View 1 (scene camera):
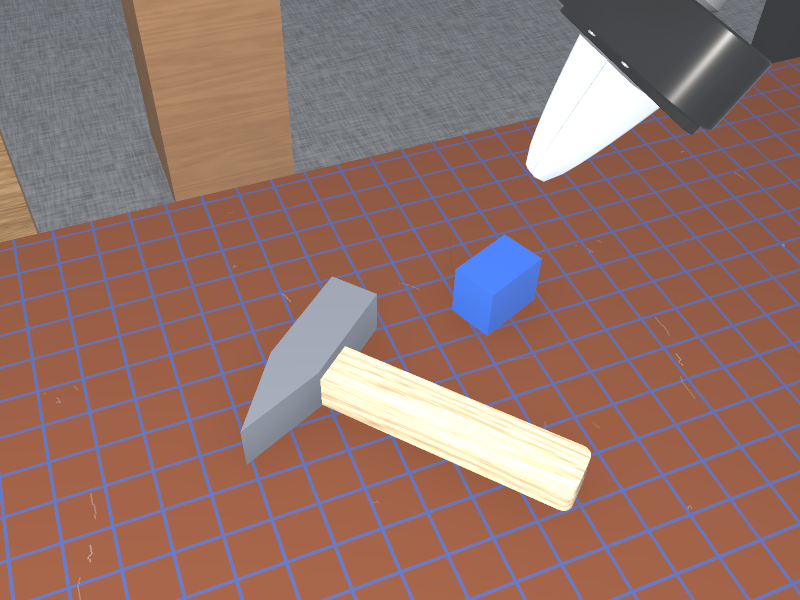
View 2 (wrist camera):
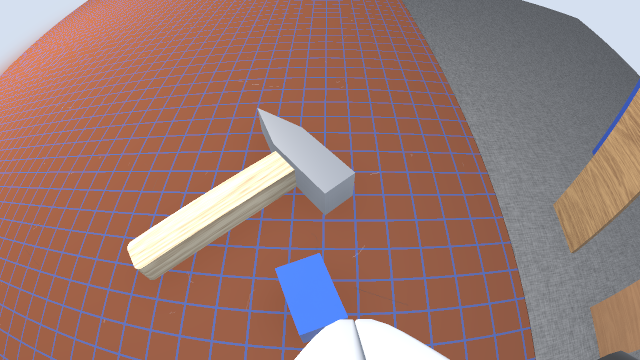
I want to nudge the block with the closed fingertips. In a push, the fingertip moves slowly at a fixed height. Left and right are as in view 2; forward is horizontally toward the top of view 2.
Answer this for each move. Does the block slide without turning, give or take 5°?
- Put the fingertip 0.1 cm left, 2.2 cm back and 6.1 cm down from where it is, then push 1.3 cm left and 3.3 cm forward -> Yes
